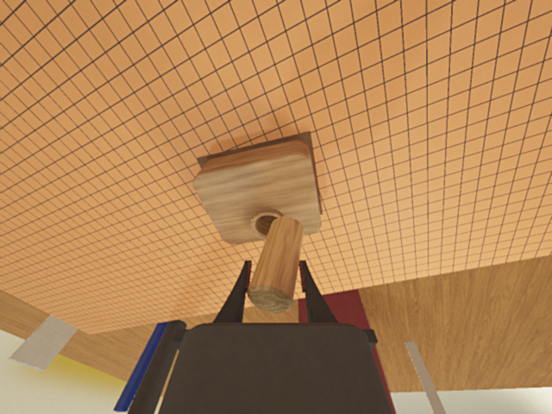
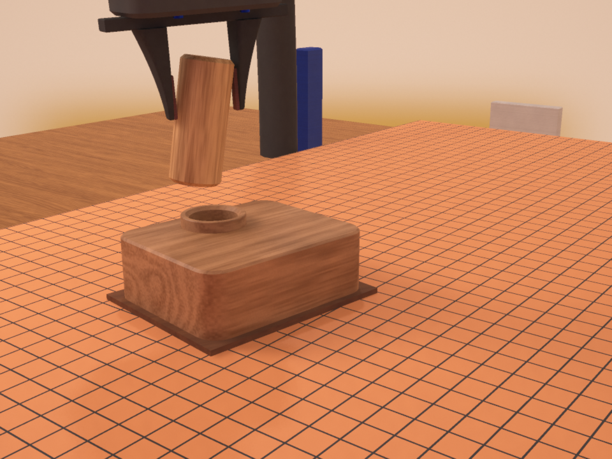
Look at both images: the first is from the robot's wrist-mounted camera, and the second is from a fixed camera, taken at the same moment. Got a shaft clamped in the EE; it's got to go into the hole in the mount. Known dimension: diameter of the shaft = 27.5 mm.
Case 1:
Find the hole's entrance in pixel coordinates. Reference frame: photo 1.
(268, 227)
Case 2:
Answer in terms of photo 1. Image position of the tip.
(287, 228)
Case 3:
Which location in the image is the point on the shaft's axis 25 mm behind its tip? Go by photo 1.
(281, 250)
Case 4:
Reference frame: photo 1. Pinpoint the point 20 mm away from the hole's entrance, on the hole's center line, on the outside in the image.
(266, 241)
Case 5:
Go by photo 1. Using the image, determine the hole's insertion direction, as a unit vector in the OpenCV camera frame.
[0.06, -0.58, 0.81]
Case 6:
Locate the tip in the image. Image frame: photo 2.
(194, 182)
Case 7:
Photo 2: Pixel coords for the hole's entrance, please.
(213, 213)
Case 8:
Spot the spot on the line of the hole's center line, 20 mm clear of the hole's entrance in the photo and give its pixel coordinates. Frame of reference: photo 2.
(212, 178)
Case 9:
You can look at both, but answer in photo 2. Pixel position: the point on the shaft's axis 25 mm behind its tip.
(199, 135)
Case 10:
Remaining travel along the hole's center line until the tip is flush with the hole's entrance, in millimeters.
25 mm
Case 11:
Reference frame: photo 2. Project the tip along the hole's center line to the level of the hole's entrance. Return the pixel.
(196, 227)
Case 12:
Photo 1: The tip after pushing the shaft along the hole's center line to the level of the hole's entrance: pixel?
(288, 210)
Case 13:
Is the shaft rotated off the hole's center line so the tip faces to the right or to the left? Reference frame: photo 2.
Left
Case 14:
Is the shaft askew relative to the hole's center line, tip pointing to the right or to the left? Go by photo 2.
Left
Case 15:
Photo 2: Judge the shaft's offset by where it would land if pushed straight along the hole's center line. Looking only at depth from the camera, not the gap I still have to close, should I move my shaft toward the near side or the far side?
Toward the far side.
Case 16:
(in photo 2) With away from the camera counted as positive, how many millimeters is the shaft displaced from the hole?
-27 mm
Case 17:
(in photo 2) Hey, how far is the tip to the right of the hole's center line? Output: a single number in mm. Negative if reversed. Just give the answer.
-9
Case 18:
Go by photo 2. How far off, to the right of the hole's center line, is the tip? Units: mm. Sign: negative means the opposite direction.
-9
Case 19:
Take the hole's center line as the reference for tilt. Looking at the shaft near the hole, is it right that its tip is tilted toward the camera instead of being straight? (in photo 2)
Yes
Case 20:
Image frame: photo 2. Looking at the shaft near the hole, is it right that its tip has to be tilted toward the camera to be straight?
No
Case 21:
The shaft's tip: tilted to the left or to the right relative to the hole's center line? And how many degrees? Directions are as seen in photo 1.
9 degrees right
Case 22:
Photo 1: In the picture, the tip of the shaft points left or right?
right
